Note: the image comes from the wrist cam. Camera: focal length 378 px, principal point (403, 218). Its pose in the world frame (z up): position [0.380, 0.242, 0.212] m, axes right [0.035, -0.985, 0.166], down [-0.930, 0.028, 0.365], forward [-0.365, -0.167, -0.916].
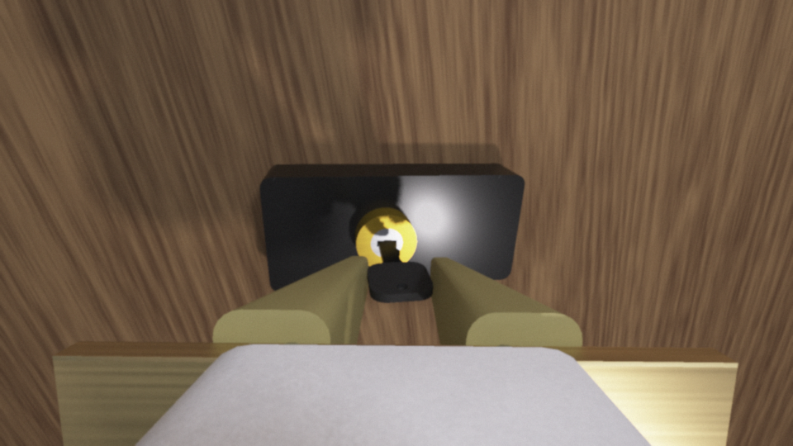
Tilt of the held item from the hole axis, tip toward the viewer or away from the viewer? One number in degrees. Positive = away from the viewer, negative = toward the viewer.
0.1
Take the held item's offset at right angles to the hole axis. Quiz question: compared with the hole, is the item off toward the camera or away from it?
Toward it
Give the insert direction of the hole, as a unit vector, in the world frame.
[0.00, 0.00, -1.00]
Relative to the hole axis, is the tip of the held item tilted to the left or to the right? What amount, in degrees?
0.0 deg
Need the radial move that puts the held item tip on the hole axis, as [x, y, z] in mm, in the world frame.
[-2.8, -0.3, 0.0]
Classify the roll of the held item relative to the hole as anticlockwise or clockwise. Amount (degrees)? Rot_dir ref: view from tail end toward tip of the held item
0.0 deg
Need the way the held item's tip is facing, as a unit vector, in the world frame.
[0.00, 0.00, -1.00]
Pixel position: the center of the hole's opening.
(386, 243)
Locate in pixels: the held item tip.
(387, 242)
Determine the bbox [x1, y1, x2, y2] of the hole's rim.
[376, 240, 396, 246]
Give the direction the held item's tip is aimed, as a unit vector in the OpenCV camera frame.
[-0.17, -0.36, 0.92]
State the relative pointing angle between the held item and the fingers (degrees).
16.2 deg
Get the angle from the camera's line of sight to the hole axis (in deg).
26.3 deg
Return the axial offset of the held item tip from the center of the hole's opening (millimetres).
4.9 mm
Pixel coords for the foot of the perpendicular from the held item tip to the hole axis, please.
(388, 248)
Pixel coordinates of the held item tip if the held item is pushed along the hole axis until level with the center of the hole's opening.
(386, 237)
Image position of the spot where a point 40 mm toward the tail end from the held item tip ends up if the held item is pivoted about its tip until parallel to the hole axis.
(402, 291)
